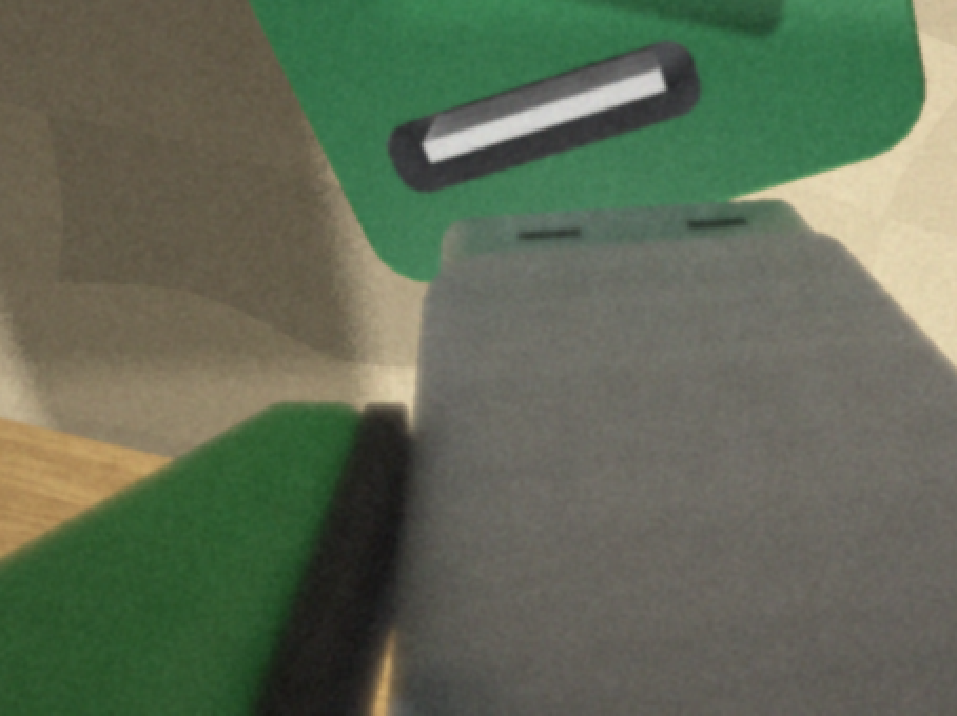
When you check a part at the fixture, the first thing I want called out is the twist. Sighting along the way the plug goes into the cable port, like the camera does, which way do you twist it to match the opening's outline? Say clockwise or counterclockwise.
counterclockwise
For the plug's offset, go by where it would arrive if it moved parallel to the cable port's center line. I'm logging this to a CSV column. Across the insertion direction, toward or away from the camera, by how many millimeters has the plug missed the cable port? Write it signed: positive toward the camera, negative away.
-5.9
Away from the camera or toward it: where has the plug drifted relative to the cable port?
Away from it
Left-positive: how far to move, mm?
7.9 mm
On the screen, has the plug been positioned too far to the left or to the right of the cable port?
It has been positioned too far to the right.
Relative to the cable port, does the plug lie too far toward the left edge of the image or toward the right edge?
It lies too far toward the right edge.
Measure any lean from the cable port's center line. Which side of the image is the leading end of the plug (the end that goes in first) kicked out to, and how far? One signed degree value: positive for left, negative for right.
8°
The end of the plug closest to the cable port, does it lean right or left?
It leans left.
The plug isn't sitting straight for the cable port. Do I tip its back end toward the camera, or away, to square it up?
Away
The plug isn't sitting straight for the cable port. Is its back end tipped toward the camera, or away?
Toward
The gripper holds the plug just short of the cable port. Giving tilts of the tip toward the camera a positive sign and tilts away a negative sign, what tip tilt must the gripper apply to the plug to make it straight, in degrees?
+2°
